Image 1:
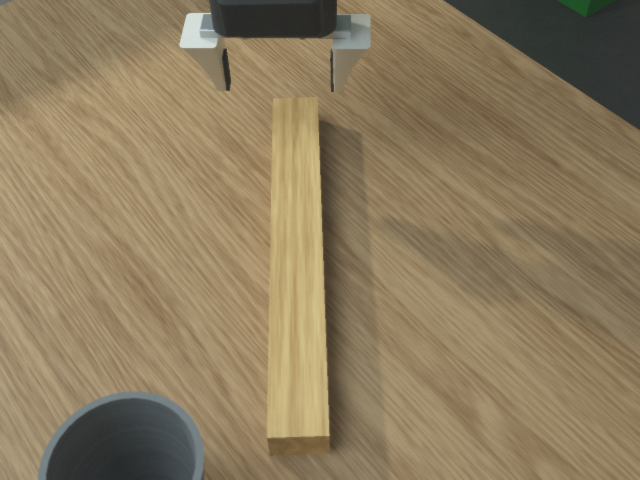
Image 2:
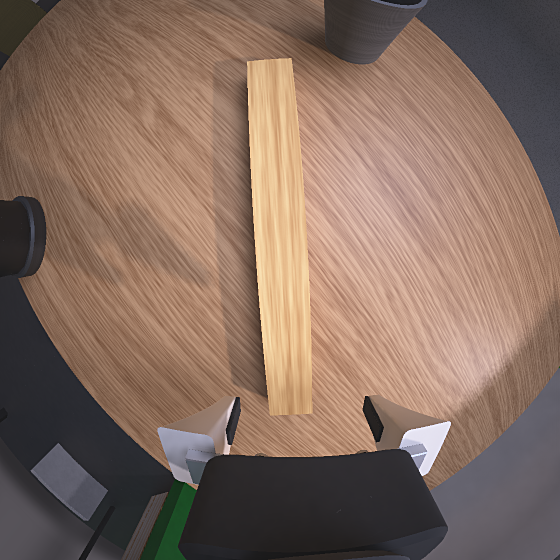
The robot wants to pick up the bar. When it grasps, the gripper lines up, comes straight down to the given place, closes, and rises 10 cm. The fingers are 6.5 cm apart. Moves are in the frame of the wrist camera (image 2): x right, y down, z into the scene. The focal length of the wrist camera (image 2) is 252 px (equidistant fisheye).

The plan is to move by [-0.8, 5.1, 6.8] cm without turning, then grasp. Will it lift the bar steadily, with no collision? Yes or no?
No

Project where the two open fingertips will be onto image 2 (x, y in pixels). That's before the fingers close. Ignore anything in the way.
[245, 418] and [323, 419]

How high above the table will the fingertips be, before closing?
1.0 cm

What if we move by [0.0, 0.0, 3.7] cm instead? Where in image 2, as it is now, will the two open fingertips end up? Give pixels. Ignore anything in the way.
[248, 378] and [346, 378]

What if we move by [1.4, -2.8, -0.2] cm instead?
[266, 357] and [394, 354]

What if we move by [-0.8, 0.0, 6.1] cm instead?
[242, 366] and [328, 367]
